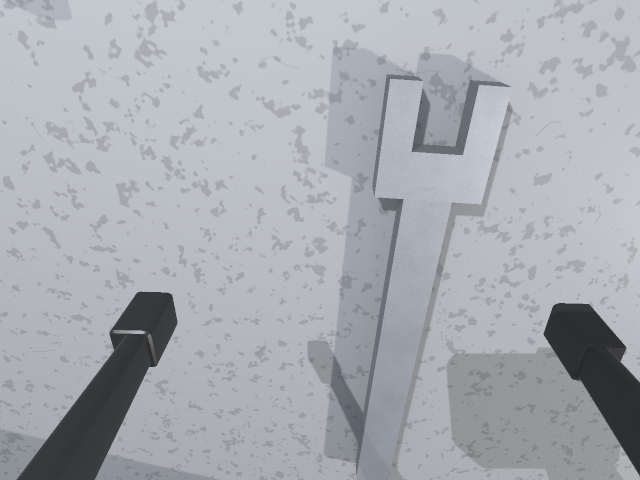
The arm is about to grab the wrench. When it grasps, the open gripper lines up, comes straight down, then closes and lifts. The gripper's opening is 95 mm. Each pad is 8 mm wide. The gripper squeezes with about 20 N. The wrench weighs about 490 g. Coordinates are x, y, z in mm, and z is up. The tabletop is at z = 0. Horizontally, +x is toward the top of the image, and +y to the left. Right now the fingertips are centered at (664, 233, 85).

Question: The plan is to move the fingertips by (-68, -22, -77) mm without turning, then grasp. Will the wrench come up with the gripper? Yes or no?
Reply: Yes

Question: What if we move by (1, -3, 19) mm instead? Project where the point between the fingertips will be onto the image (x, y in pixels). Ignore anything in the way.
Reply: (380, 367)

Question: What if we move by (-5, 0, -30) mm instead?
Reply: (354, 266)
